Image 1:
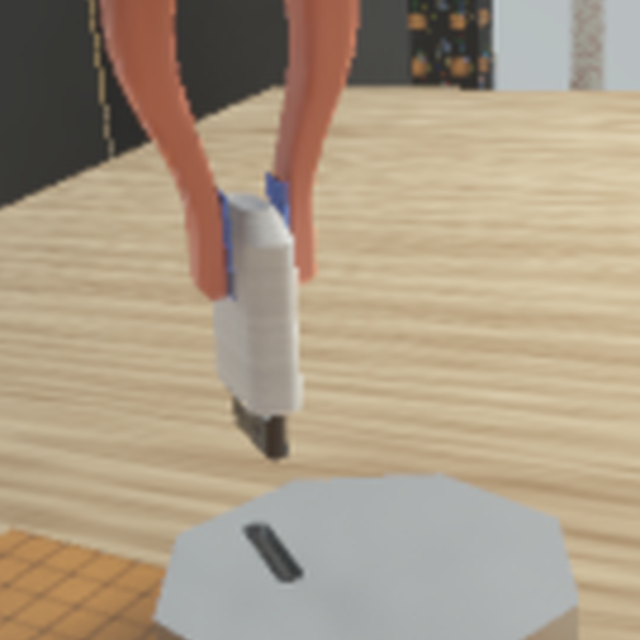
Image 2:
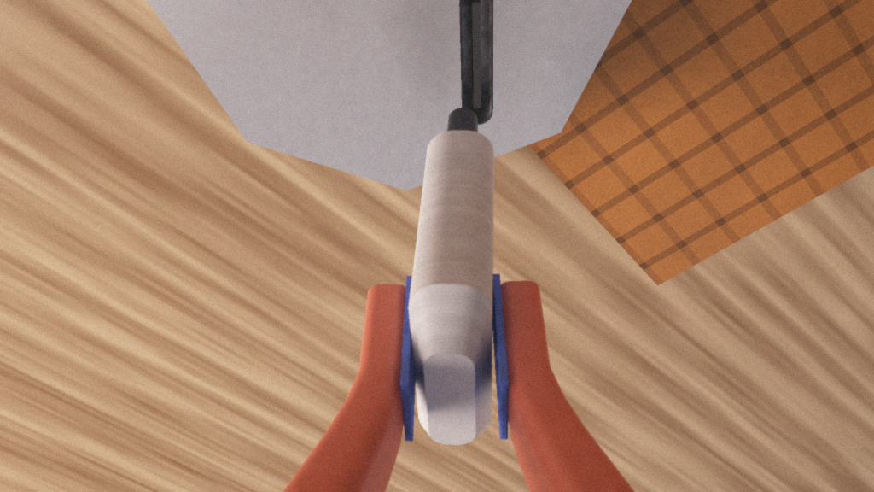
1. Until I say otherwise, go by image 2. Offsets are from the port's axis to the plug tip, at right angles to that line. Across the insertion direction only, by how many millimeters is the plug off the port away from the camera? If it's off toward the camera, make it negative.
+11.6 mm
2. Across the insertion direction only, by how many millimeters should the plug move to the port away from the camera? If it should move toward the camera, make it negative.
-11.6 mm
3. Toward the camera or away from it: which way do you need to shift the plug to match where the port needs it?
Toward
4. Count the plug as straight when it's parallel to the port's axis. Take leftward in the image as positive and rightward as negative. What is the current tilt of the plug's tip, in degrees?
-3°
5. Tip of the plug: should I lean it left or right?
Left.
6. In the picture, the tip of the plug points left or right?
right
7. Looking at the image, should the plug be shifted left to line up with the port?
No
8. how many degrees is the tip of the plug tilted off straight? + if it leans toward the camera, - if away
+3°
